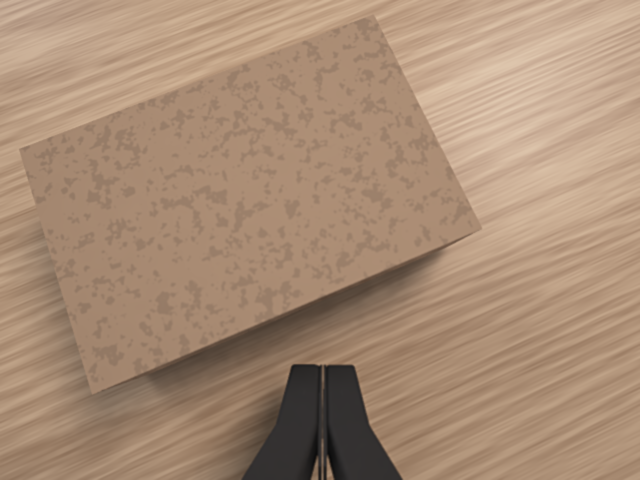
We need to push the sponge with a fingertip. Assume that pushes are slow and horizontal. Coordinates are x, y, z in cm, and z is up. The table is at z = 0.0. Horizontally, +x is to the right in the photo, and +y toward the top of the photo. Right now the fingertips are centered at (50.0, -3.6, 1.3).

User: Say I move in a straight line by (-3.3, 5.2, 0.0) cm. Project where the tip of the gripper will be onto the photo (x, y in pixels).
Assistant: (214, 200)

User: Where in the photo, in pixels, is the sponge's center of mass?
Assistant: (254, 203)

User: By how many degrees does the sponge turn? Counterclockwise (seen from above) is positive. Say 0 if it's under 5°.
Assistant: -28
